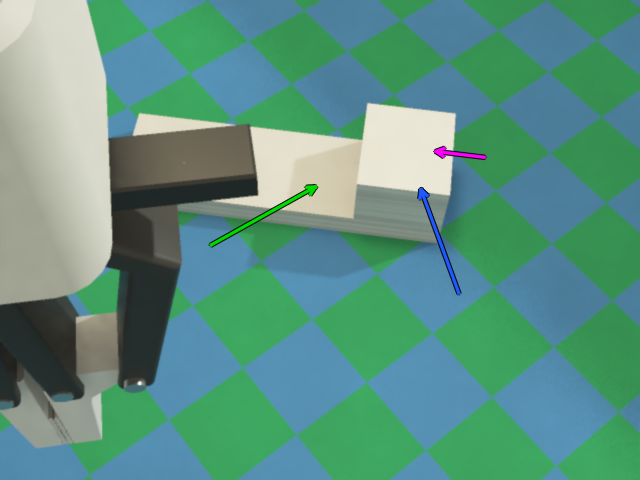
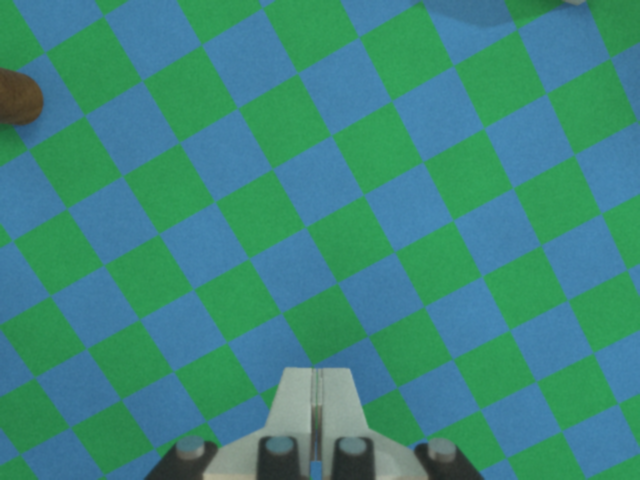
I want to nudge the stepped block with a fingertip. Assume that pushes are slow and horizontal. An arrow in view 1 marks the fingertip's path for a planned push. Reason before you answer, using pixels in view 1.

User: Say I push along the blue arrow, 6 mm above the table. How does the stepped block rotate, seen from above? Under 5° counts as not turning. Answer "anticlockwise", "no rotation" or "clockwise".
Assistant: Center of mass: (328, 173)
Path: (458, 293) to (420, 189)
Looking along the push, its line passes 48 mm right of the center of mass.
Pushing on the right turns it counterclockwise.
Answer: anticlockwise
